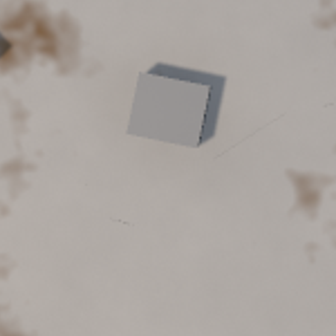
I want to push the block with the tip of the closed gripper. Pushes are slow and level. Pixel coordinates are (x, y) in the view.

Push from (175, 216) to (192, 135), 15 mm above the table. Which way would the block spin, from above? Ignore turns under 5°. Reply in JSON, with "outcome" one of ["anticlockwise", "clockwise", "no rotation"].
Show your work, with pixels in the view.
In the view, it goes mostly up.
The center of mass is at (170, 109).
The push's line passes right of the center of mass.
Pushing up, right of the center of mass, turns it counterclockwise.
Answer: {"outcome": "anticlockwise"}
